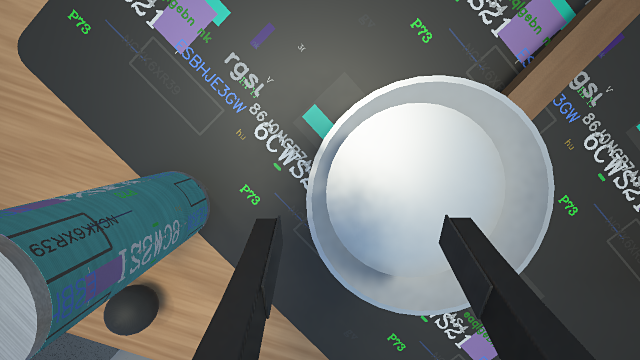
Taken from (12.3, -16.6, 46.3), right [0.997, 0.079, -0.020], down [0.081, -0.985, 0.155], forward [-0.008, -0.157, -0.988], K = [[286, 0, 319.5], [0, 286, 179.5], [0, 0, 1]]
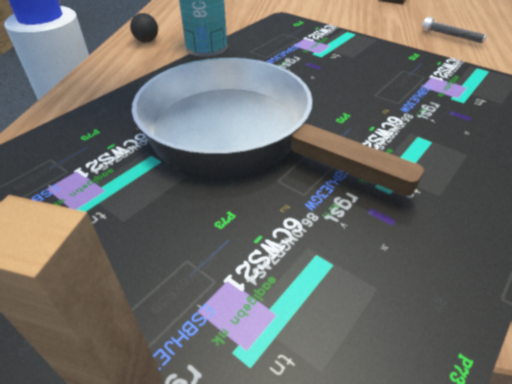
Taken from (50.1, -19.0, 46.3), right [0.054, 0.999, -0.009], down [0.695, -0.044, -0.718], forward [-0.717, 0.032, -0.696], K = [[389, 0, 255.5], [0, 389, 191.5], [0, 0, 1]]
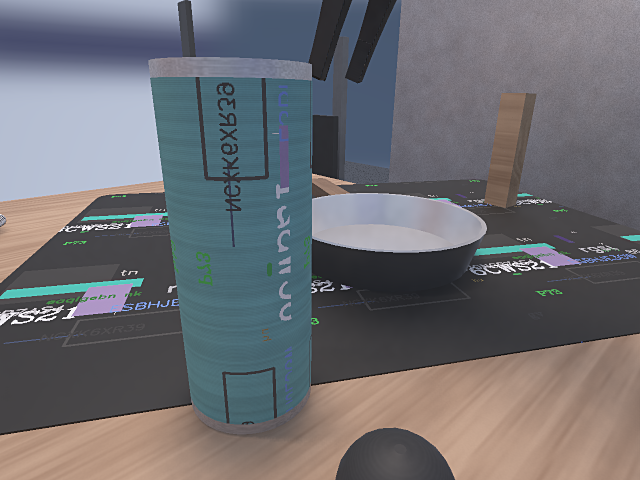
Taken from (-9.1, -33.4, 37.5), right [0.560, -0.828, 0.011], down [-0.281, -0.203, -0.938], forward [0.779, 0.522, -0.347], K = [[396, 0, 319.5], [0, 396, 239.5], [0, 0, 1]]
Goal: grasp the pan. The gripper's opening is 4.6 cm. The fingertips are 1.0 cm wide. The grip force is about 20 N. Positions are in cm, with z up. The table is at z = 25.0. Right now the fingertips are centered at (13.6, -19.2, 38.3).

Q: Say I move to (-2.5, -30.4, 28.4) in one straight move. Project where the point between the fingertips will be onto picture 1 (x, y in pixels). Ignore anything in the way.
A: (97, 316)

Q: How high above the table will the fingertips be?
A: 3.4 cm

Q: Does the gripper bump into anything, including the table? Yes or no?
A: Yes

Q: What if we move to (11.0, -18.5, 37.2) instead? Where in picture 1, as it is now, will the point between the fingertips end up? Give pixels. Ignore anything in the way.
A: (280, 189)

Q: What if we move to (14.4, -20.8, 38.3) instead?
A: (382, 280)
